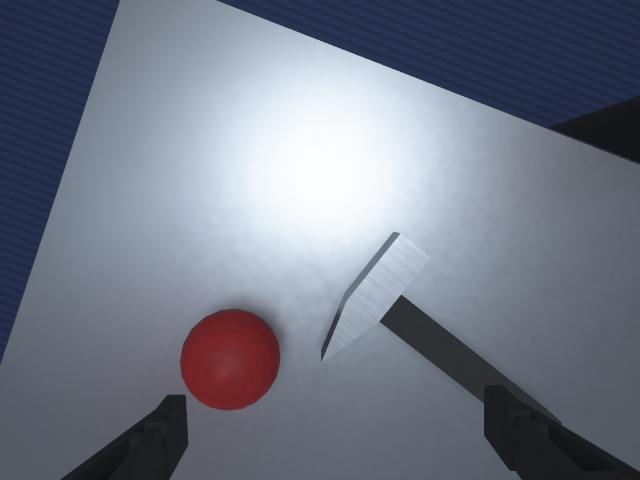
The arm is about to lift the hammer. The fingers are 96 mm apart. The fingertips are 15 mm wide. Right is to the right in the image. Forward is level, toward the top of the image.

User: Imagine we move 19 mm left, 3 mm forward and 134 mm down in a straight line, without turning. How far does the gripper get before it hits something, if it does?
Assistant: About 115 mm
